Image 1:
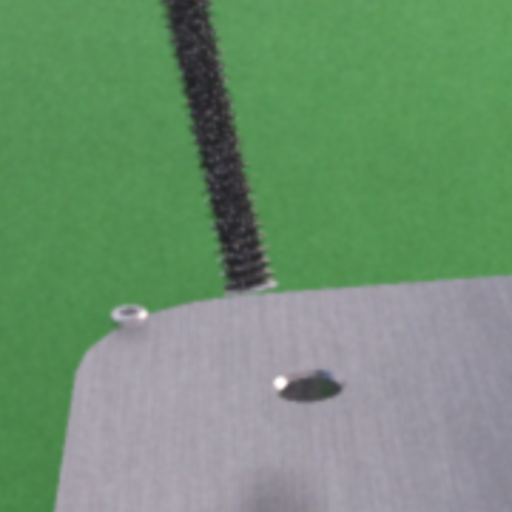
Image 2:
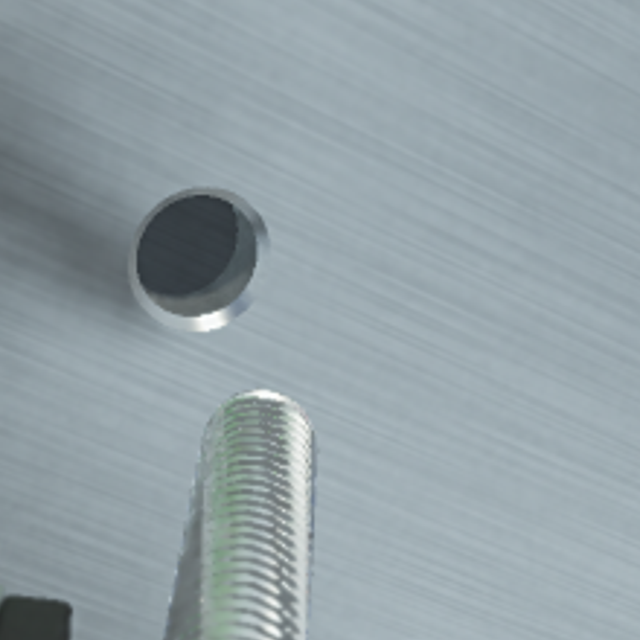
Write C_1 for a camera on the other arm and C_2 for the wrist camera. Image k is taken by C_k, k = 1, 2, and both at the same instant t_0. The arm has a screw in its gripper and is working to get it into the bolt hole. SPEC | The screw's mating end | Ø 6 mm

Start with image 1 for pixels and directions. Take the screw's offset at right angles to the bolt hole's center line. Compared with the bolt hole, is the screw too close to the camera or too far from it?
Too close
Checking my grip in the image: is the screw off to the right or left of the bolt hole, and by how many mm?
Left, 5.2 mm
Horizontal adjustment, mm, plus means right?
5.2 mm
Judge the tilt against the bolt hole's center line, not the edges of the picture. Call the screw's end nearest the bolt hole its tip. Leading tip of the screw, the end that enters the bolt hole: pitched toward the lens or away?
Toward the lens
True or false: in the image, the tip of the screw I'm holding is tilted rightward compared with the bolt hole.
True
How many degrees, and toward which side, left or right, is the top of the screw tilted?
6 degrees, left
